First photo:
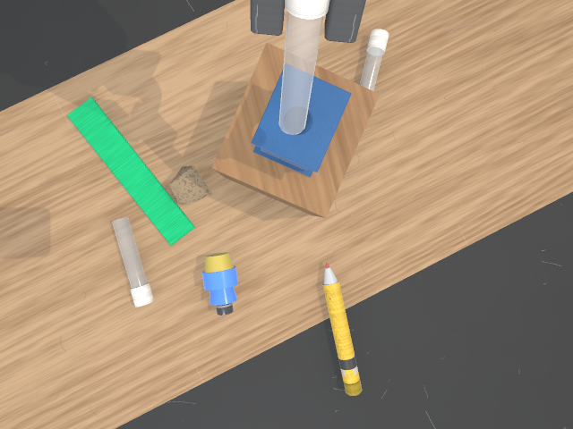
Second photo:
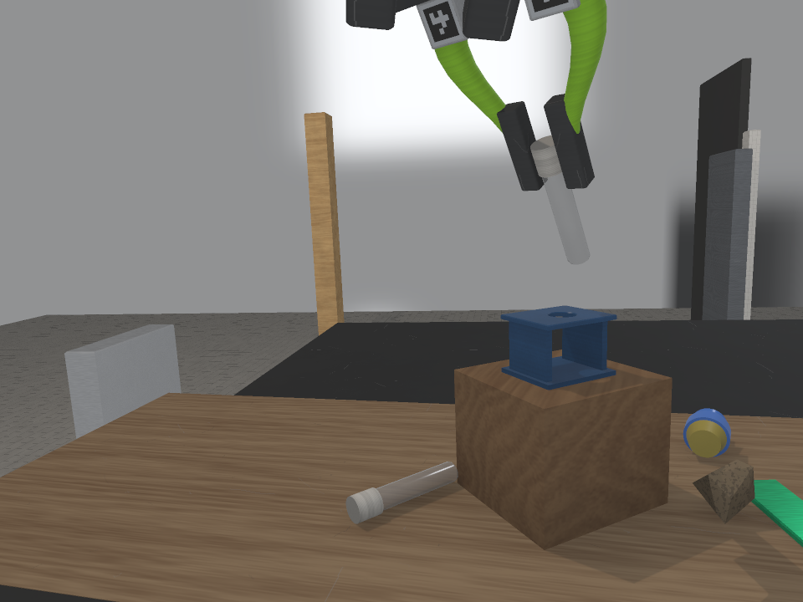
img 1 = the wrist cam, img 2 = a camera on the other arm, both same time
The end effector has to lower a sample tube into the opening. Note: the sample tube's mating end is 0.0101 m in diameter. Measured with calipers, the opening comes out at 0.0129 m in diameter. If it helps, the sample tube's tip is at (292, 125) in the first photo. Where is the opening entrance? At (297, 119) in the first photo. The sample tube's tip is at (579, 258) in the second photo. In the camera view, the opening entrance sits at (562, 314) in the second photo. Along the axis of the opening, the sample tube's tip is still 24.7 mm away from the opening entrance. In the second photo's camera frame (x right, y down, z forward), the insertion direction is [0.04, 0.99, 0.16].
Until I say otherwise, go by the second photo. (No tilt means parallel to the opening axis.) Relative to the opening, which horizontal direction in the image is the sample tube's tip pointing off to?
Right

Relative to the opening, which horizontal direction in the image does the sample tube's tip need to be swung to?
Left

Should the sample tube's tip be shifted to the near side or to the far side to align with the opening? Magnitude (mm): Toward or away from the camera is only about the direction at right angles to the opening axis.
near side, 5.8 mm

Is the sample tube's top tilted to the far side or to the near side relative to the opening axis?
near side

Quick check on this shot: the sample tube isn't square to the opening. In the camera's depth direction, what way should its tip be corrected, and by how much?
Toward the camera, 29°
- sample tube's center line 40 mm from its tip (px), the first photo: (304, 25)
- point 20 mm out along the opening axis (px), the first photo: (302, 107)
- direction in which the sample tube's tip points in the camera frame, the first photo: [-0.07, 0.52, 0.85]
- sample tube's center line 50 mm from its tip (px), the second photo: (550, 160)
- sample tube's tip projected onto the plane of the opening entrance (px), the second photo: (578, 312)
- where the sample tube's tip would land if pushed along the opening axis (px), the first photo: (288, 138)
